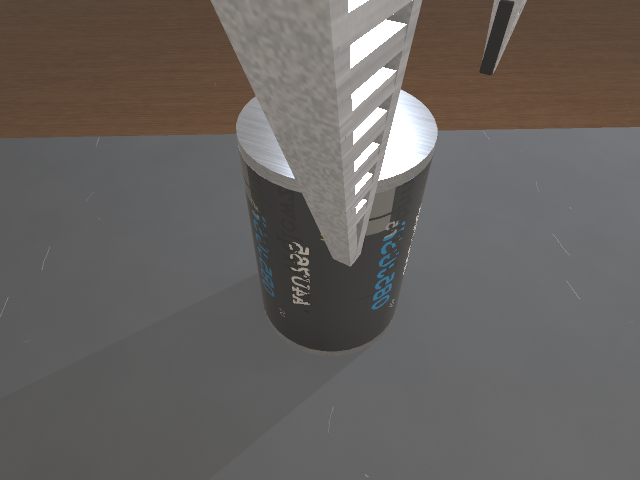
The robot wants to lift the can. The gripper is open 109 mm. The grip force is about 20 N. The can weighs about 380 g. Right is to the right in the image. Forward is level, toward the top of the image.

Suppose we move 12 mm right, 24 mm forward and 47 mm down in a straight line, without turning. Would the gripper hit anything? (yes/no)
no
